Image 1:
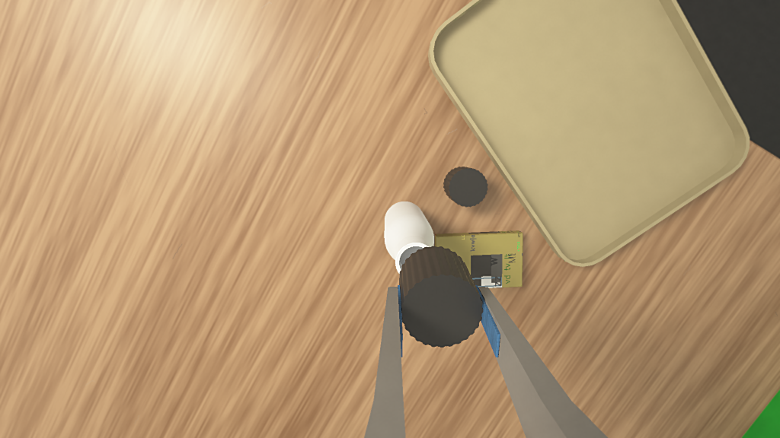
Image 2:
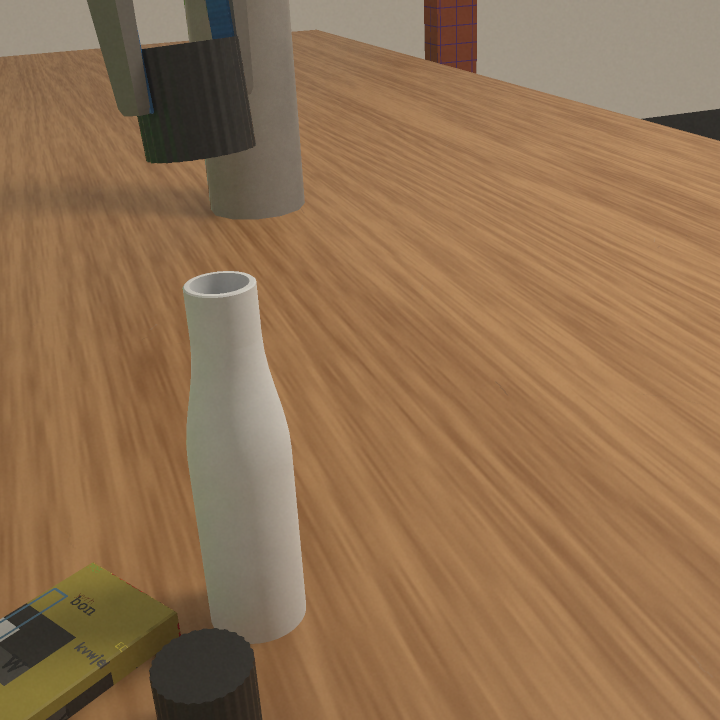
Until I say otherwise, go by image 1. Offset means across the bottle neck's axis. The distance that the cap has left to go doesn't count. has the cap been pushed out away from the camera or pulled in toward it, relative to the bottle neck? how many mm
pulled in toward the camera, 2.8 mm

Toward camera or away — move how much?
2.8 mm away from the camera.

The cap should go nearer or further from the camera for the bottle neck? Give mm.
Further, 2.8 mm.

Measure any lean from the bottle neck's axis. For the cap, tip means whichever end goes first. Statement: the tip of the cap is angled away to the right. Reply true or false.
true

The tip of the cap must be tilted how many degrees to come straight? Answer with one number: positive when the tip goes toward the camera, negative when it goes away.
-6°

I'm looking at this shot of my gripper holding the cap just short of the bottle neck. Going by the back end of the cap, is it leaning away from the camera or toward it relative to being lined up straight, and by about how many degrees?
Away from the camera, 6°

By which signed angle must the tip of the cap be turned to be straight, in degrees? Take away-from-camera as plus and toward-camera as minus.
+6°

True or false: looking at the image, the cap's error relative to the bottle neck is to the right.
True
